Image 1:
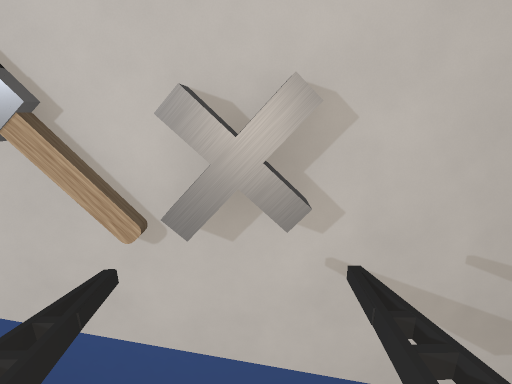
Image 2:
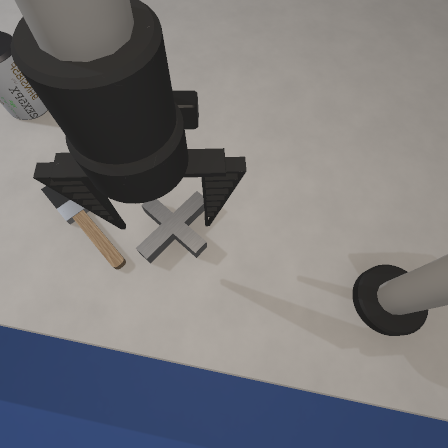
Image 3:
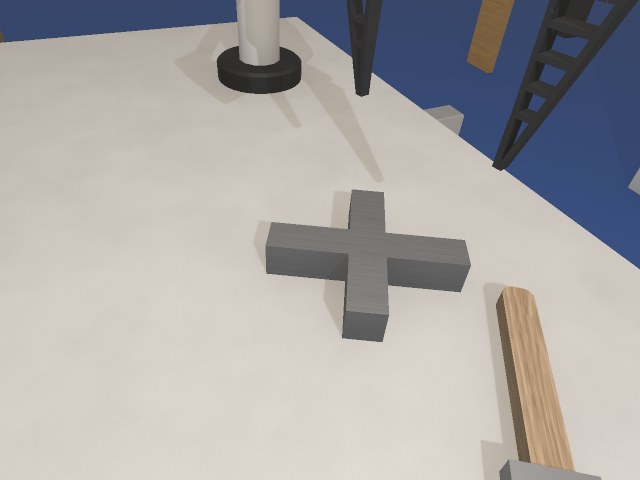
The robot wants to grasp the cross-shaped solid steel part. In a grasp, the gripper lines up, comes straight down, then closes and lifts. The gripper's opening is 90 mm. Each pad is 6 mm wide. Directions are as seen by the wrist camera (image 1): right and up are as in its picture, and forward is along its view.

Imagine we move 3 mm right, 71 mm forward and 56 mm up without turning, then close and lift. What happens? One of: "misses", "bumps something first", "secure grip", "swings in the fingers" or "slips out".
secure grip
